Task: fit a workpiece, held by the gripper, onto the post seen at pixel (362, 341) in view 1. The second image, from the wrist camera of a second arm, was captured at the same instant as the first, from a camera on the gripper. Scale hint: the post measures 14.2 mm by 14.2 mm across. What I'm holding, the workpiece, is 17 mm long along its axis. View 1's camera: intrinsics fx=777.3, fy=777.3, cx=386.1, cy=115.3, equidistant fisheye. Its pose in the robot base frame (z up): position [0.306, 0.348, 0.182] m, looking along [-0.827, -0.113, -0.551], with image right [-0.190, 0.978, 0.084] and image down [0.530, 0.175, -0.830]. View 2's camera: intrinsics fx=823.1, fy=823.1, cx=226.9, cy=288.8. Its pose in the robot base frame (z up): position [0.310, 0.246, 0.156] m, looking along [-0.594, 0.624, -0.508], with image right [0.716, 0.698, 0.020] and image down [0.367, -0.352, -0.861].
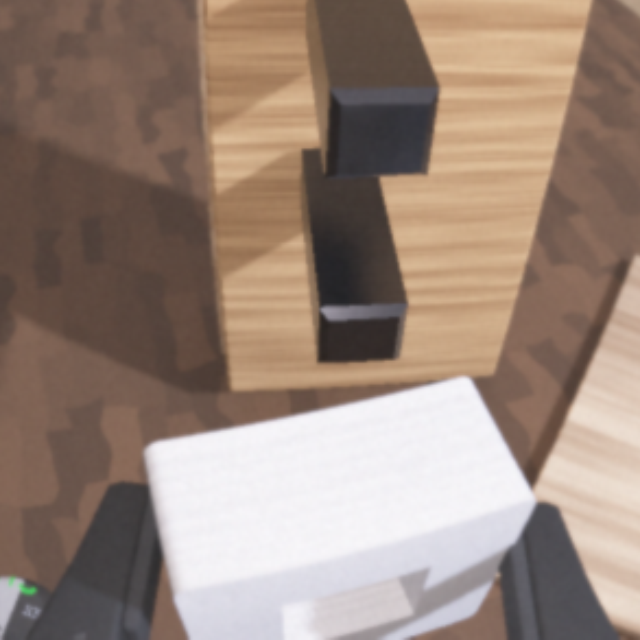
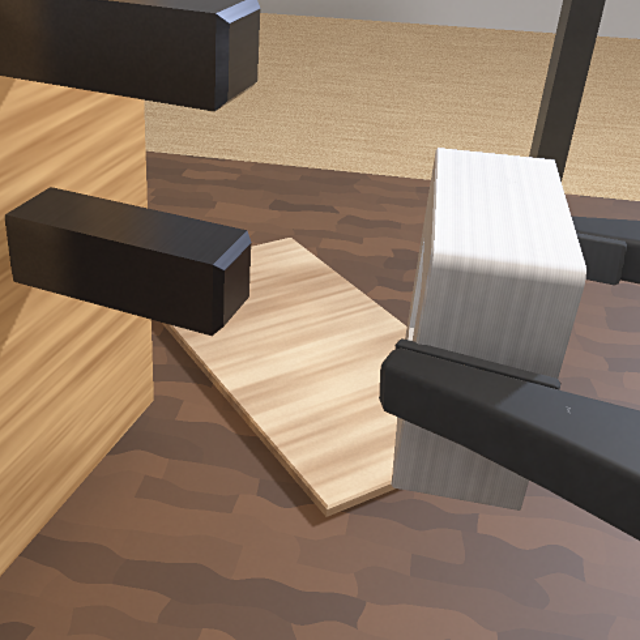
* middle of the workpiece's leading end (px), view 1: (310, 492)
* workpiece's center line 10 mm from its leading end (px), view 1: (335, 561)
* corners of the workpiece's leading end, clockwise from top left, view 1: (141, 443), (472, 373), (429, 518), (181, 577)
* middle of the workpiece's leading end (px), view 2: (414, 309)
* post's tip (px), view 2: (237, 284)
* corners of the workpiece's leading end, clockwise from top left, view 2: (436, 144), (431, 253), (390, 493), (403, 346)
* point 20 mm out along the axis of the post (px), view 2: (347, 311)
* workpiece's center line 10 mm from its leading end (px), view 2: (486, 319)
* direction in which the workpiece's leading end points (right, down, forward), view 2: [-0.97, -0.14, 0.19]
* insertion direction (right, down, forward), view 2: [-0.91, -0.23, 0.35]
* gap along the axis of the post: 32.7 mm
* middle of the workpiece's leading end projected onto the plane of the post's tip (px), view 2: (209, 260)
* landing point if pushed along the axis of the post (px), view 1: (292, 301)
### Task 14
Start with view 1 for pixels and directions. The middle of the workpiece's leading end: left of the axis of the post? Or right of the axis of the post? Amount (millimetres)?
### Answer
left, 10.1 mm
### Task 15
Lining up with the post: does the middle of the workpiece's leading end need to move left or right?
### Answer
right
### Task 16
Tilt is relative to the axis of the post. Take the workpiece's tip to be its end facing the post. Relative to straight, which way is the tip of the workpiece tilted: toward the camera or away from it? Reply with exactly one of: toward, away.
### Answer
toward
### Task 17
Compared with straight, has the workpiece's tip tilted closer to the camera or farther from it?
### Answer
Closer to the camera.
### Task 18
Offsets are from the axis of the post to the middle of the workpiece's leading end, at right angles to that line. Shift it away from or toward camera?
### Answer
Away
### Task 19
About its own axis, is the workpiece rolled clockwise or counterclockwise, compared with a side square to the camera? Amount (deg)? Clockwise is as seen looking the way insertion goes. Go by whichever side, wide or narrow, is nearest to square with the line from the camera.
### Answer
clockwise, 10°
